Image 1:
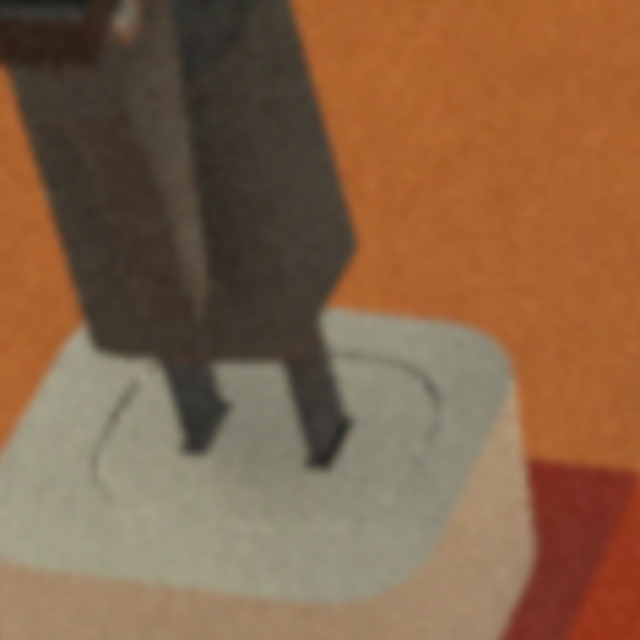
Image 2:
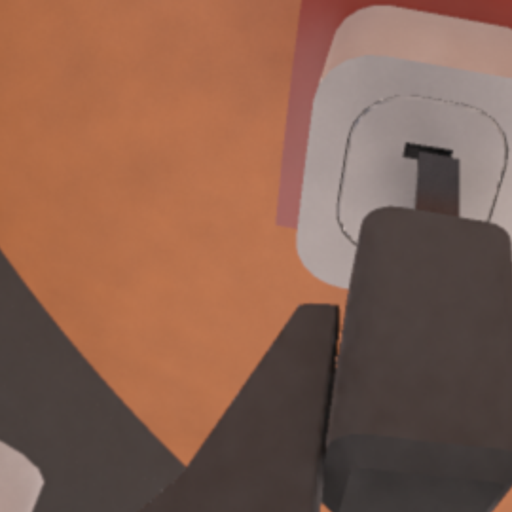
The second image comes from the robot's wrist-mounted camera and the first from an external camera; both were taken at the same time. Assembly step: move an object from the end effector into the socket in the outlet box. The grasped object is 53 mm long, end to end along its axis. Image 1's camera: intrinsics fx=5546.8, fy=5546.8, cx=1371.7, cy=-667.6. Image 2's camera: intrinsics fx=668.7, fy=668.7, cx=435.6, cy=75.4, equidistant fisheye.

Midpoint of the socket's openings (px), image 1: (267, 434)
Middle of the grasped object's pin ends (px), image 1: (268, 437)
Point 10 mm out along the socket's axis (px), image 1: (255, 356)
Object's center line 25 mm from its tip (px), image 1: (207, 231)
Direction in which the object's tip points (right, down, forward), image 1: [0.14, 0.88, 0.46]
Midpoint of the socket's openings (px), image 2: (420, 186)
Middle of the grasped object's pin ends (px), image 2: (430, 187)
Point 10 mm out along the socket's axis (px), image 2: (420, 223)
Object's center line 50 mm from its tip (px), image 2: (416, 481)
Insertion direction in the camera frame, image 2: [-0.02, -0.41, 0.91]
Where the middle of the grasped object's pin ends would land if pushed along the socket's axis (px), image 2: (430, 184)
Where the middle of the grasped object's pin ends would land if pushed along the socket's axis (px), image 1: (269, 446)

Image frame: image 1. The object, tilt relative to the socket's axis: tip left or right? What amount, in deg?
Right, 6.1 deg

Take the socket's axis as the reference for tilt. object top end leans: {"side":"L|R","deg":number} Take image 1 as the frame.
{"side":"L","deg":6.1}

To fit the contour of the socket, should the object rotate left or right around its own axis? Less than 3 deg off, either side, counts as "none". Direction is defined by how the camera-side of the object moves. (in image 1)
none

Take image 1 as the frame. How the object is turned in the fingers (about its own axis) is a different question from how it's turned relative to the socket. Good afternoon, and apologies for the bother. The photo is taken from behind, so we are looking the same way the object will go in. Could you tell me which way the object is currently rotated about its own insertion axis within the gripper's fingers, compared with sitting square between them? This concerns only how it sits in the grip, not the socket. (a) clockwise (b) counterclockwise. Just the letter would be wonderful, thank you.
a

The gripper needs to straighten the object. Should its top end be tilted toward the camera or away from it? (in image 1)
toward

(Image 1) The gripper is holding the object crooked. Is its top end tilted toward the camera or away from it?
away

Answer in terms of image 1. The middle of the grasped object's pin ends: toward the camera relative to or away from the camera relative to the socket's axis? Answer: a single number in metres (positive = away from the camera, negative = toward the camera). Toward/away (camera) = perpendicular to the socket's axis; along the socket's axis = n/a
-0.002

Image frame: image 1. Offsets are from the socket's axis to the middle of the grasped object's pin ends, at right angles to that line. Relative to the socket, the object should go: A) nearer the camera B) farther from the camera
B
